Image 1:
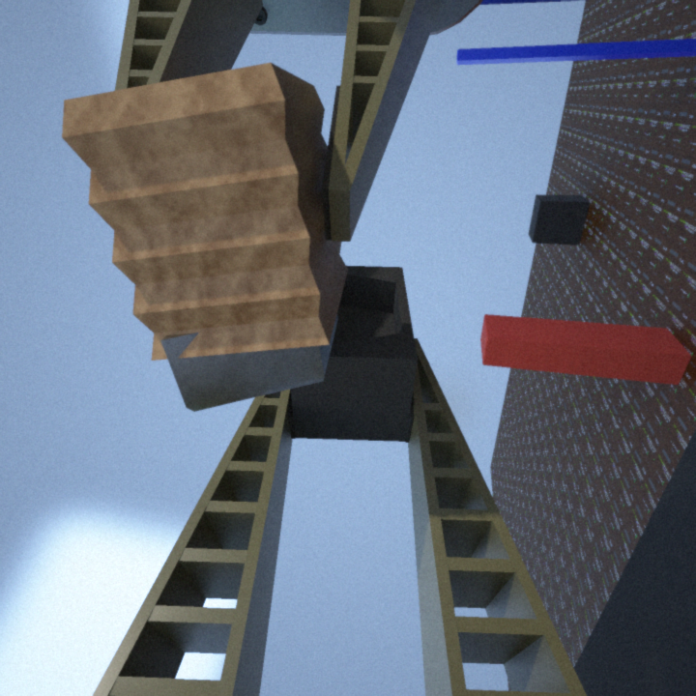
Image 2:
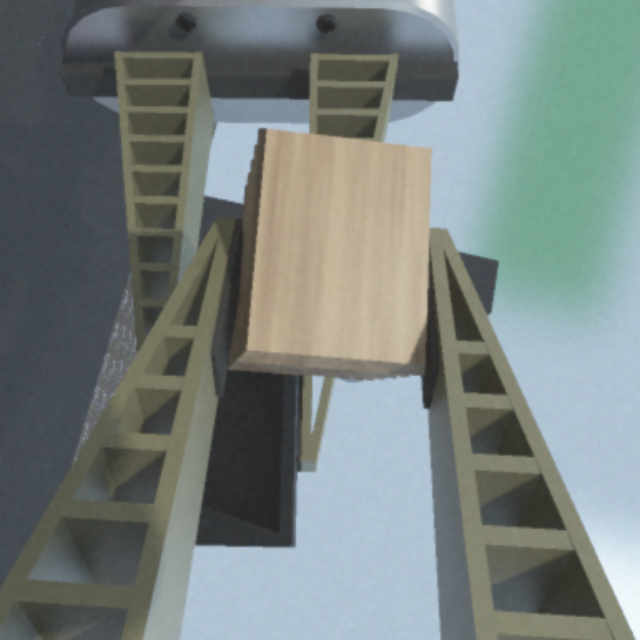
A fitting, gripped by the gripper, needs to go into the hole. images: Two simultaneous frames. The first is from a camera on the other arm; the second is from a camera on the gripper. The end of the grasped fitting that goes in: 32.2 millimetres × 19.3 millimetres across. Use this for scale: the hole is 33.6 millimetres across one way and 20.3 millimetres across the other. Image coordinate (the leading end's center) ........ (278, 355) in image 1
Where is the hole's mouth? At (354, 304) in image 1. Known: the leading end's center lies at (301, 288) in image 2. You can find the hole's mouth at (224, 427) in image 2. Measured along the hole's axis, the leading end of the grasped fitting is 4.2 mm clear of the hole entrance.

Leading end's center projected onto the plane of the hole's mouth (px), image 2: (301, 295)
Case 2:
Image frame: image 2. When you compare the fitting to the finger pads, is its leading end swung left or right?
Left
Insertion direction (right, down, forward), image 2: [0.01, 0.41, 0.91]
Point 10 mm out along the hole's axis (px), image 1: (355, 264)
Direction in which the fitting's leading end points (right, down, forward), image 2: [-0.15, 0.23, 0.96]
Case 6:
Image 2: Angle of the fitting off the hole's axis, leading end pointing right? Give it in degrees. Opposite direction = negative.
-9
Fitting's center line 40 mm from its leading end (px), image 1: (214, 91)
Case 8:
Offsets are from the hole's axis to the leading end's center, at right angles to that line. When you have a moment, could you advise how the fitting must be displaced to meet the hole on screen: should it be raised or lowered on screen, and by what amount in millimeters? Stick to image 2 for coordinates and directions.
Lowered, 23.9 mm
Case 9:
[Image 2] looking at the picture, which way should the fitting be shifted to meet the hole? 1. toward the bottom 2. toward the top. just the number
1
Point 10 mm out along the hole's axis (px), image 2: (217, 418)
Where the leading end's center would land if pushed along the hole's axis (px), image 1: (280, 373)
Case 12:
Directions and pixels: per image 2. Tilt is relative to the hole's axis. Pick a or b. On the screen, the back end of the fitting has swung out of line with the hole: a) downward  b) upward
a
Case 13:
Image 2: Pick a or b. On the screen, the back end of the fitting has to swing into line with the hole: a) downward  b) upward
b
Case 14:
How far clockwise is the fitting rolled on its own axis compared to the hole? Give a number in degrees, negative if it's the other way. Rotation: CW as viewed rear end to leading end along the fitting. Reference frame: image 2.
2
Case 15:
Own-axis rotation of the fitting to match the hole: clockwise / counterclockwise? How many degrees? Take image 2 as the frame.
Counterclockwise, 2°
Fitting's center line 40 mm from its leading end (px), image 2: (344, 243)
